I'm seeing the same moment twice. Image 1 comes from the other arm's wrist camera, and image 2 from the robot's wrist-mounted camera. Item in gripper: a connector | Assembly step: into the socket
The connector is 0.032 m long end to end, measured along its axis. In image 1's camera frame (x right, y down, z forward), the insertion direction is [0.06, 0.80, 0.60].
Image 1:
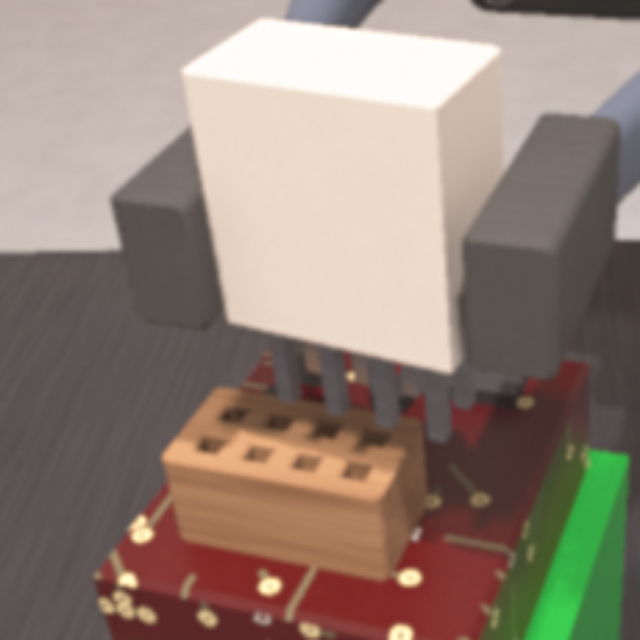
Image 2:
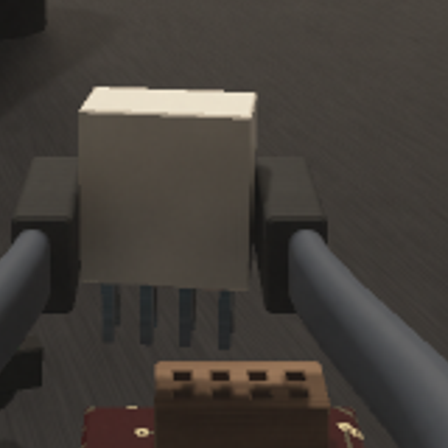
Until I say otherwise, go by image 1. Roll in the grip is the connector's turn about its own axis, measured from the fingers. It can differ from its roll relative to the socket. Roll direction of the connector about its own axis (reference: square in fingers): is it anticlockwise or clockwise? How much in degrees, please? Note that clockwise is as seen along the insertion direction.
7 degrees clockwise
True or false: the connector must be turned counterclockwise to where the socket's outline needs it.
True
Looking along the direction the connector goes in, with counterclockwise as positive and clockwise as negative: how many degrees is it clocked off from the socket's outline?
-7°
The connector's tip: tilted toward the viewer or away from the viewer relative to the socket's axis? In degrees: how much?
0 degrees
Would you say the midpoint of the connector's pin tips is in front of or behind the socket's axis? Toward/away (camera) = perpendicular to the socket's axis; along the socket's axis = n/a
In front
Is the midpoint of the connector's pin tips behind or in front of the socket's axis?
In front
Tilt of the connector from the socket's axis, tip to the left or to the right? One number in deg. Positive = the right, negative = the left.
0
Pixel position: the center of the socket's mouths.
[292, 440]
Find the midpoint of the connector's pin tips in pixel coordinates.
[376, 400]
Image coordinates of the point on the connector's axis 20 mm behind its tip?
[355, 202]
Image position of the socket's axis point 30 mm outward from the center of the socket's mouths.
[248, 153]
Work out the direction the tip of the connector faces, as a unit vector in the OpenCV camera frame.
[0.06, 0.80, 0.60]
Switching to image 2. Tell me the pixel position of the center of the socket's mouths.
[240, 383]
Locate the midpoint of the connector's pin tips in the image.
[168, 334]
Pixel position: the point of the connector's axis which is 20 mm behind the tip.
[169, 191]
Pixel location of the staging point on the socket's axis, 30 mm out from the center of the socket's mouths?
[243, 169]
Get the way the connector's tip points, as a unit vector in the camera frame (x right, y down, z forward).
[0.00, 0.97, 0.22]
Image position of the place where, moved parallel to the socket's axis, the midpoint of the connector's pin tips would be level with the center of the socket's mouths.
[168, 382]
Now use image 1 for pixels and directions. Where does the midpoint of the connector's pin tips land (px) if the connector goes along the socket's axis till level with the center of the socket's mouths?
[382, 459]
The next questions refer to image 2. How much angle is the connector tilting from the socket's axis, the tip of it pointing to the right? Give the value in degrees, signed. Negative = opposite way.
0
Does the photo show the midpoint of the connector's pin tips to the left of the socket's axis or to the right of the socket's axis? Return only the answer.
Left
